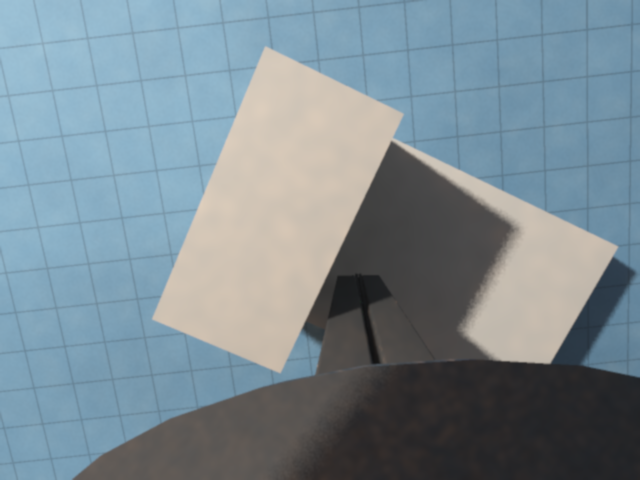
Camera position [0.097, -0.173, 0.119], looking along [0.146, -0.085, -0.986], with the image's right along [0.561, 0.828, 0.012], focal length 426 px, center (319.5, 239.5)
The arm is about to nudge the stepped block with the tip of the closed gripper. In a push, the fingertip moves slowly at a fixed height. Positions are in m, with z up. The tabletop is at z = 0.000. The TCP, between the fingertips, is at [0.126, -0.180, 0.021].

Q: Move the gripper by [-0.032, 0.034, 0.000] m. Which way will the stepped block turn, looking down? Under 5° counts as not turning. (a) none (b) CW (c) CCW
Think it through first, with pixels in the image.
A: The push goes from [357, 286] to [408, 86].
In the image, it goes mostly up.
The center of mass is at [362, 240]. Projected to the push's height, it's at [365, 244].
The push's line passes through the center of mass.
Pushing up, through the center of mass, slides it with almost no turn.
Answer: a

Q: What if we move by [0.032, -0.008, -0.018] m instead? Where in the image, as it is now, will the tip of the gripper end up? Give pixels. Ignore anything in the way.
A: [387, 372]
